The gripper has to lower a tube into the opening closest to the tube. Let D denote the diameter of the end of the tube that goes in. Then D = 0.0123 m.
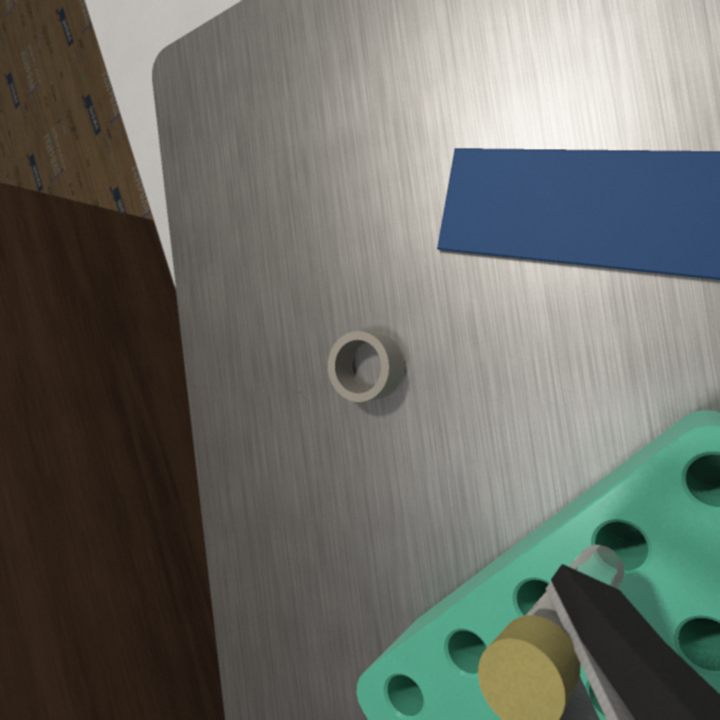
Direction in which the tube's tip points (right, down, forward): [0.54, 0.05, 0.84]

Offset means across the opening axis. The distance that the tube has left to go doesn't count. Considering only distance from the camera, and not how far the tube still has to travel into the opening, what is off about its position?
It is too close to the camera

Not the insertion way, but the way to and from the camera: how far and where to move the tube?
0.8 mm farther from the camera
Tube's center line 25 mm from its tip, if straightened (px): (588, 600)
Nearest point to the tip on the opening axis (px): (612, 574)

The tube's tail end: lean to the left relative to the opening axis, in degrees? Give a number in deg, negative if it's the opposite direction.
4
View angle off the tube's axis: 19 deg
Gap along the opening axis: 0.0250 m
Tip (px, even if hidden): (601, 566)

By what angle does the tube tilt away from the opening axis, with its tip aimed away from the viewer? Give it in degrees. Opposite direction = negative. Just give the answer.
3

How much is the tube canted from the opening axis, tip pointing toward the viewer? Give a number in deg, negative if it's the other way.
-3
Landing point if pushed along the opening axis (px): (611, 540)
